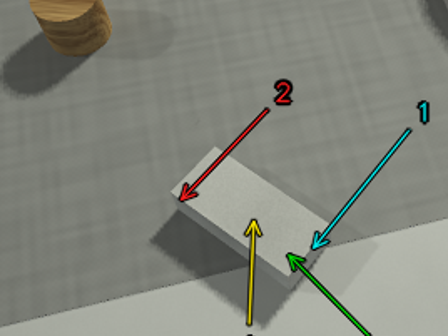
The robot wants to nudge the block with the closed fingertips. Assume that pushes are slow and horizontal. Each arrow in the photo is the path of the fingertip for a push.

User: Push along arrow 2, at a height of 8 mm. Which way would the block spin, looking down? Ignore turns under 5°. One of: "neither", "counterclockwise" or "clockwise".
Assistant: counterclockwise
